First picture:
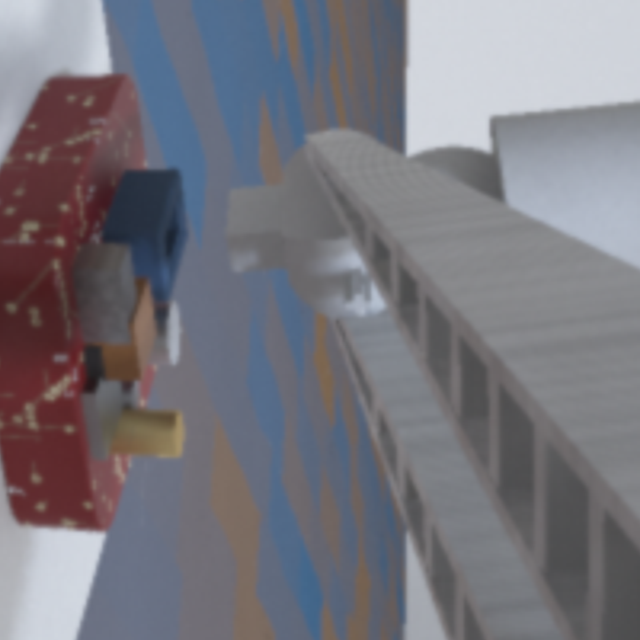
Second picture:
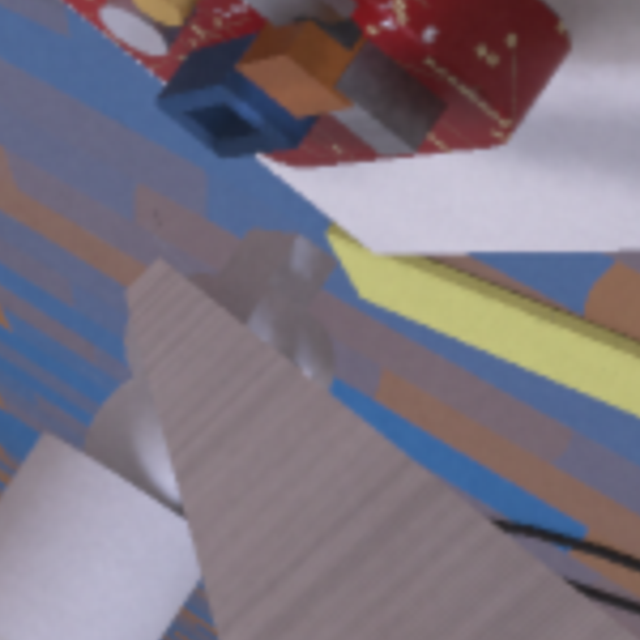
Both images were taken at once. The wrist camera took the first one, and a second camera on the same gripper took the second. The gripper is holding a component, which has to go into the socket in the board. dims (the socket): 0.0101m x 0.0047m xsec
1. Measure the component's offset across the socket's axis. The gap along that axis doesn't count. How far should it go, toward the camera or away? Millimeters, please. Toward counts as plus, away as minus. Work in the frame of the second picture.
-8 mm
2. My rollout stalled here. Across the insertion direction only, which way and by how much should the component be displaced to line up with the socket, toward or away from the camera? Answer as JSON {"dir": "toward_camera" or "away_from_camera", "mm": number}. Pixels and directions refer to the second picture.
{"dir": "away_from_camera", "mm": 8}
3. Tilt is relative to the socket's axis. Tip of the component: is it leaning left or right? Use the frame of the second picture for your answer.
Left.
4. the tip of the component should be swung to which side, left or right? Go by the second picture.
right
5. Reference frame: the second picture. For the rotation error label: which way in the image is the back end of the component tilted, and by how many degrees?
Right, 2°
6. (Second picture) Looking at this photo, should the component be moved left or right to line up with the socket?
It should be moved left.
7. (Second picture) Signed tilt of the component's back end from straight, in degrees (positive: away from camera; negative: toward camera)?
+6°
